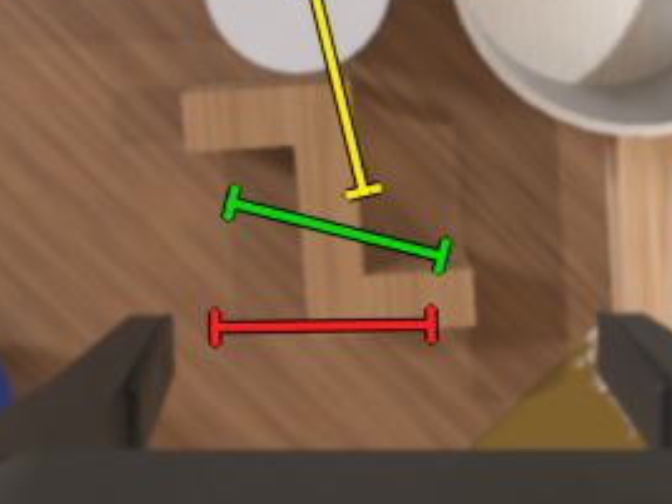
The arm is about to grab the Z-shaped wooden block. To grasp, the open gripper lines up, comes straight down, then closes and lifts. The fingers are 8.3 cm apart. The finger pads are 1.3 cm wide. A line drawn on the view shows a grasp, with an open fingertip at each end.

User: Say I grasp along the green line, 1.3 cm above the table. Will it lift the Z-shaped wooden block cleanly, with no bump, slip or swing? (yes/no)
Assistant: no
